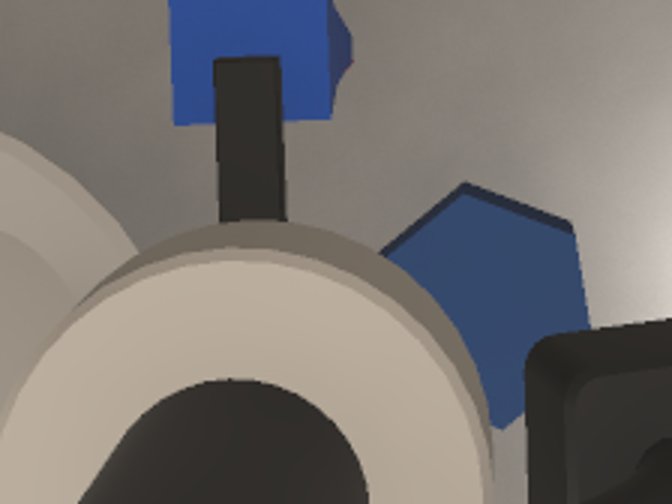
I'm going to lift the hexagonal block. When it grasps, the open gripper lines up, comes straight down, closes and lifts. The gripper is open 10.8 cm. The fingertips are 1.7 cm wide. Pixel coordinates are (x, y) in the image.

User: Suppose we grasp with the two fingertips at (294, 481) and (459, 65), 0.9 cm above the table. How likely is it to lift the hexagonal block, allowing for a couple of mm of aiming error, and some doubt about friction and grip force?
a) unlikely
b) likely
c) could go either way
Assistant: a
